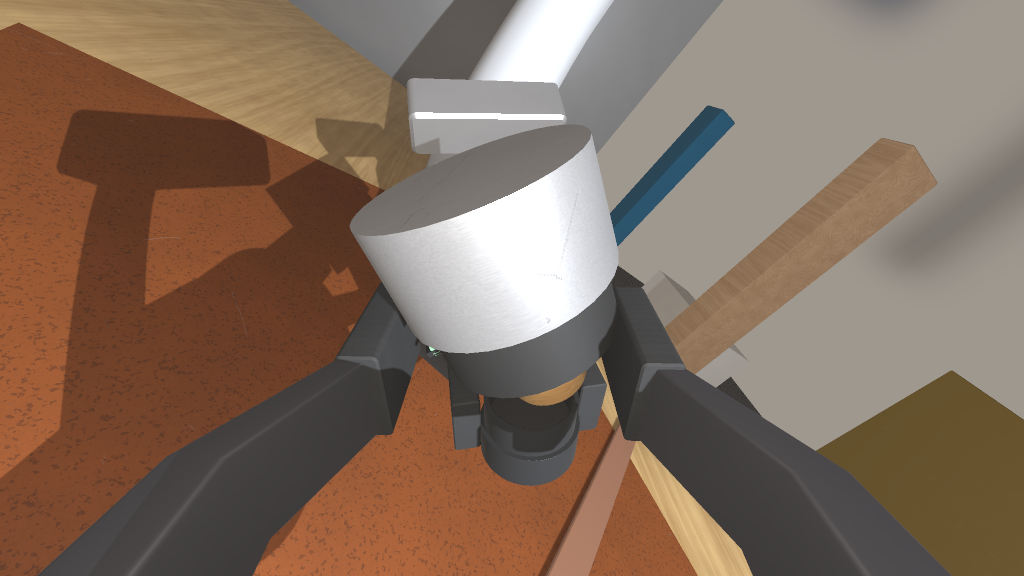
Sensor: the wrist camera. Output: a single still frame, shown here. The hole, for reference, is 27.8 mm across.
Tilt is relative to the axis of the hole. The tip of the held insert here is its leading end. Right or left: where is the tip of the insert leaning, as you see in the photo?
right
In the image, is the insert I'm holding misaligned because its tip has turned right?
Yes
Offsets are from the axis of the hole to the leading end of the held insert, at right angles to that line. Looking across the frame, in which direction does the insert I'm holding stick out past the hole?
To the right.
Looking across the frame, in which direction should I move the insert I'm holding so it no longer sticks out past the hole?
To the left.
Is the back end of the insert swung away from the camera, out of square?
No
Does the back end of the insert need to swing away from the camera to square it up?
Yes
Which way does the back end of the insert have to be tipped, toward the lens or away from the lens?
Away from the lens
